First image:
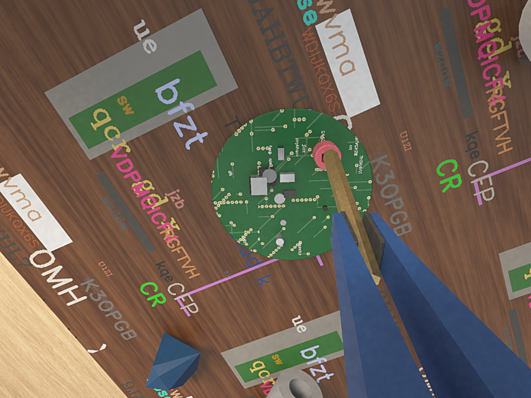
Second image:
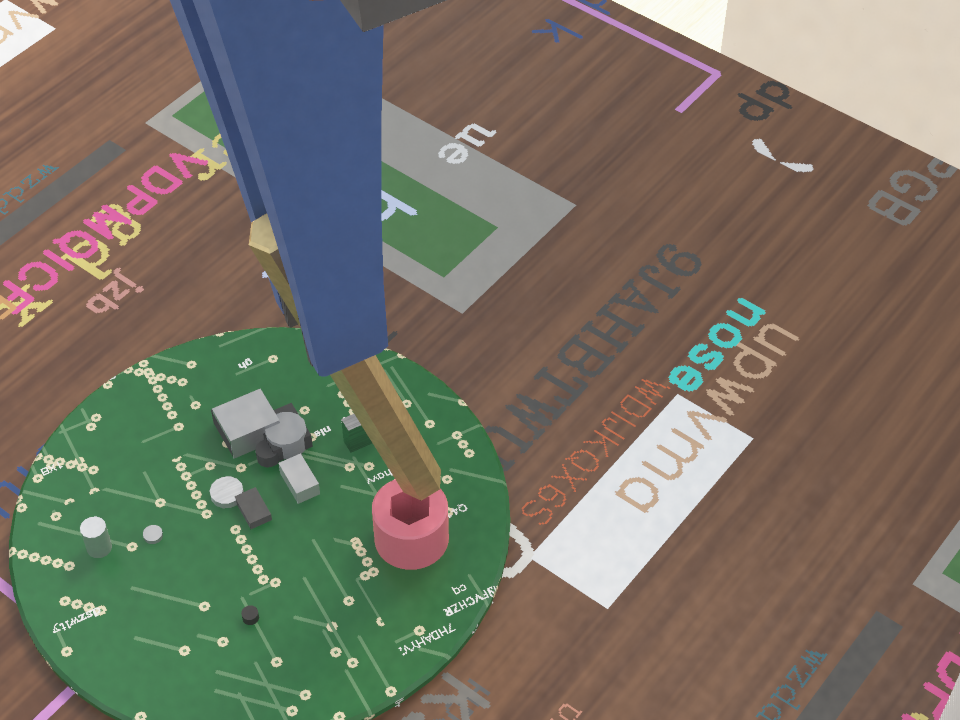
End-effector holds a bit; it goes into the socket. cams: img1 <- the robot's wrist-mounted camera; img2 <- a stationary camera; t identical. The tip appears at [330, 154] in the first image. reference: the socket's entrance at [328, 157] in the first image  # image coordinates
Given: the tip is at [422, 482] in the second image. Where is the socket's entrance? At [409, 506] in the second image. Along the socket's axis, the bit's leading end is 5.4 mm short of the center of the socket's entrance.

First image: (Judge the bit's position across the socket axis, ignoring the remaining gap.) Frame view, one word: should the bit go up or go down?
down
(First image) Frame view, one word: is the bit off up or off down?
up
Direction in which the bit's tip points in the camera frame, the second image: [0.24, 0.51, 0.83]
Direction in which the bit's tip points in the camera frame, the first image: [-0.01, -0.61, 0.79]
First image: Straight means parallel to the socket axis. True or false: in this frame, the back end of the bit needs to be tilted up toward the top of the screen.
True
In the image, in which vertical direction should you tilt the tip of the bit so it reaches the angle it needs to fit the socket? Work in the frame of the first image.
Down
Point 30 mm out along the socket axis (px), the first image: [340, 175]
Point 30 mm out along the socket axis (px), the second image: [403, 405]
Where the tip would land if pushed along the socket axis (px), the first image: [328, 152]
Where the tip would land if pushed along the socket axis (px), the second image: [423, 499]
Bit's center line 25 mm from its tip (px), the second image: [382, 415]
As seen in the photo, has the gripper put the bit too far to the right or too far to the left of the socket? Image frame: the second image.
It has put it too far to the right.
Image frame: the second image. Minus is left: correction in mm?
-2.6 mm
